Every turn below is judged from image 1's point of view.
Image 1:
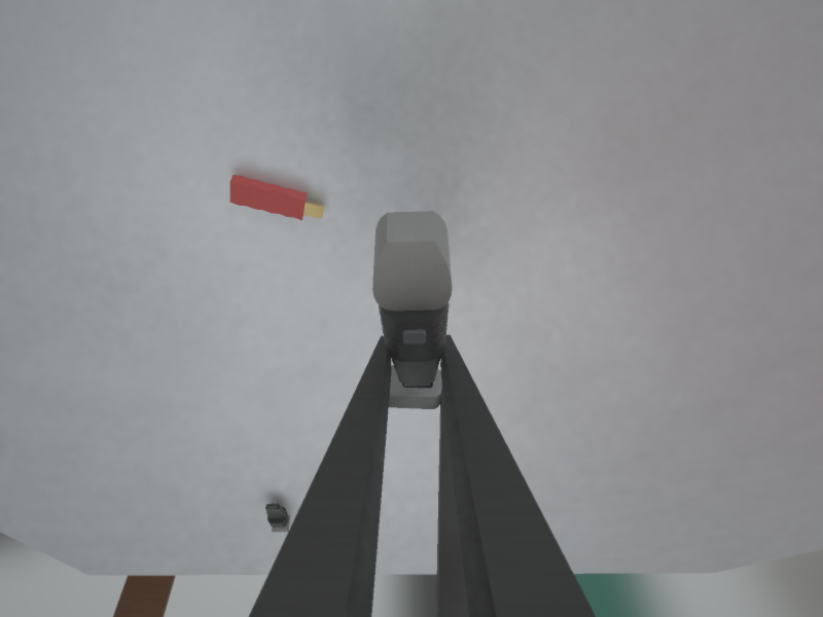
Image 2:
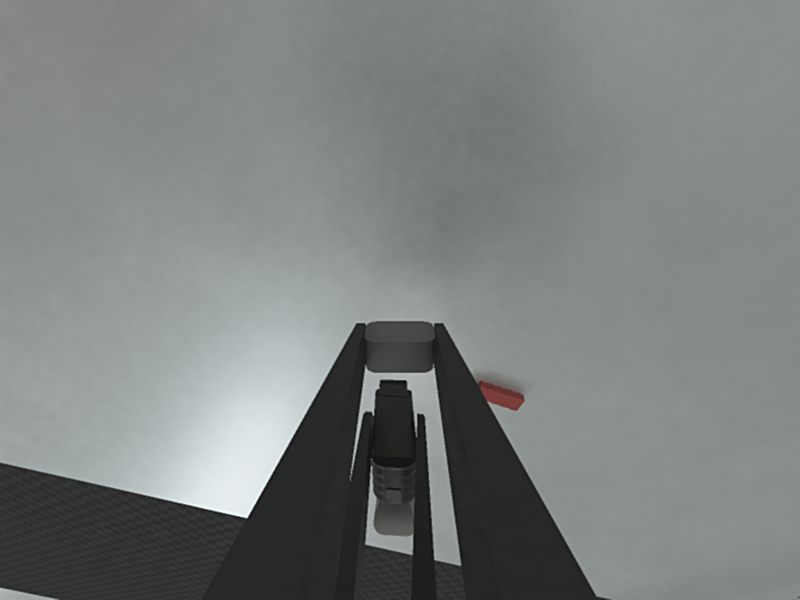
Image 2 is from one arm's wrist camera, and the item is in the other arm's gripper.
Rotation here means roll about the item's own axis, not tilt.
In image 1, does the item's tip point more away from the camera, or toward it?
away
